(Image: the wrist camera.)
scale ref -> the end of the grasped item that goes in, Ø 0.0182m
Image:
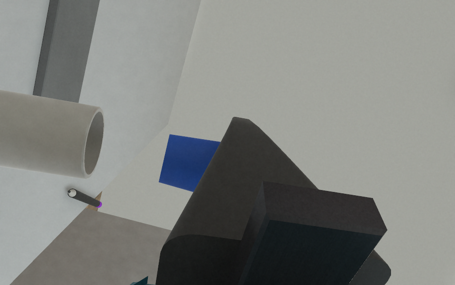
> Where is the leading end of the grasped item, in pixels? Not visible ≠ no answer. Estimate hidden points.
[164, 158]
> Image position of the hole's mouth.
[94, 143]
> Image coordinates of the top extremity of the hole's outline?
[100, 111]
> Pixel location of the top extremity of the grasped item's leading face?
[169, 134]
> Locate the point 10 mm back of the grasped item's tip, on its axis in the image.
[195, 164]
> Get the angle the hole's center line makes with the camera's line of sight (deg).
77 degrees
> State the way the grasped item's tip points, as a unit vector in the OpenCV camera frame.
[-0.96, -0.22, -0.16]
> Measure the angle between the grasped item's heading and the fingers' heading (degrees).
90 degrees
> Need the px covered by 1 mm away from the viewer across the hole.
0.8
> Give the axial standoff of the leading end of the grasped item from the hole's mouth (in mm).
20 mm
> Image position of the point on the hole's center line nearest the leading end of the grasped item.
[163, 154]
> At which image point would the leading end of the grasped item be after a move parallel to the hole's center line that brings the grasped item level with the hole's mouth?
[98, 147]
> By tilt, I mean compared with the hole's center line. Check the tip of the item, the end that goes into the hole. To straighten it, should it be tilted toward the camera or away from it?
Away from it
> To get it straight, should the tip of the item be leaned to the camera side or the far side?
Lean it 2° to the far side.
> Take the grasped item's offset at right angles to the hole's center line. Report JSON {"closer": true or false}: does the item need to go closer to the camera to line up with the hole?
{"closer": true}
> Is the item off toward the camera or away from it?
away
